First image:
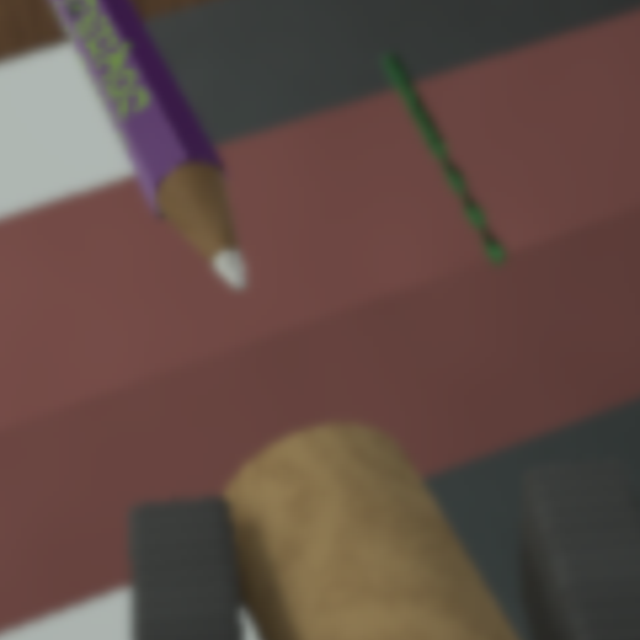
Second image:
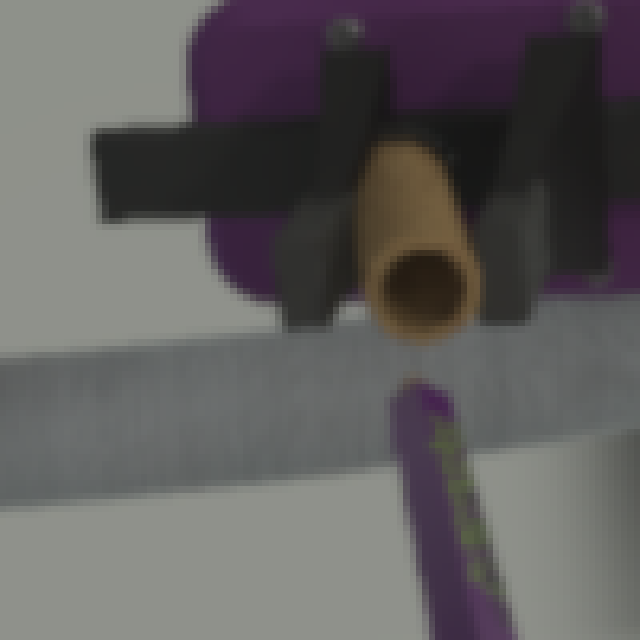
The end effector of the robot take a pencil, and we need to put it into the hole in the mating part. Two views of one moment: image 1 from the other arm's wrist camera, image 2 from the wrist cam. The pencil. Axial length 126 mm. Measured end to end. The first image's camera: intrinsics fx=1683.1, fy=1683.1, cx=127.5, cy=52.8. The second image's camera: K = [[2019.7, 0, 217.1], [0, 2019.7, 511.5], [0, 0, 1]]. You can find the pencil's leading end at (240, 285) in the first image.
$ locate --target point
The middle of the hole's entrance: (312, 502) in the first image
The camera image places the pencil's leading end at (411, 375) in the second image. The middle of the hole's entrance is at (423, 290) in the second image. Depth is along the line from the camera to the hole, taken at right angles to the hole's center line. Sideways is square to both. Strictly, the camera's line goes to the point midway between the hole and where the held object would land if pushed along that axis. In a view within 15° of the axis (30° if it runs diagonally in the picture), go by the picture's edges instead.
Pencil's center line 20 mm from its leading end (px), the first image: (165, 144)
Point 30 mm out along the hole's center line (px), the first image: (175, 240)
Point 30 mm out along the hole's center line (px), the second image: (447, 379)
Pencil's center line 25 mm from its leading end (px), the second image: (430, 457)
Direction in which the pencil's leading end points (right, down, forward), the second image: [0.02, -0.37, 0.93]
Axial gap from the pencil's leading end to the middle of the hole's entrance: 24.1 mm
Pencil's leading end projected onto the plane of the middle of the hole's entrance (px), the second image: (395, 303)
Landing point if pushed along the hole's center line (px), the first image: (360, 502)

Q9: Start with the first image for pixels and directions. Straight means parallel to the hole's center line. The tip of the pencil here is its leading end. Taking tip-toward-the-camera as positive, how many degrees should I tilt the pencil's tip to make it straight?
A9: 2 degrees

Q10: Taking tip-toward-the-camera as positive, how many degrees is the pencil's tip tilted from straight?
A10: -2 degrees

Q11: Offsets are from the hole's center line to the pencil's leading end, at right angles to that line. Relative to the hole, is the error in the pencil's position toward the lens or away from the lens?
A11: Away from the lens

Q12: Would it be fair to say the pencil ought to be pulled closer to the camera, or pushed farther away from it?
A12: pulled

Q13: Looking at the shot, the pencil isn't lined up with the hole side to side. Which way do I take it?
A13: Left

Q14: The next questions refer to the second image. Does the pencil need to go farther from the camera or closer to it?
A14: Closer to the camera, by 0.8 mm.

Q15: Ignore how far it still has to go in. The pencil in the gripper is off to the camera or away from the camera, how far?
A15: Away from the camera, 0.8 mm.
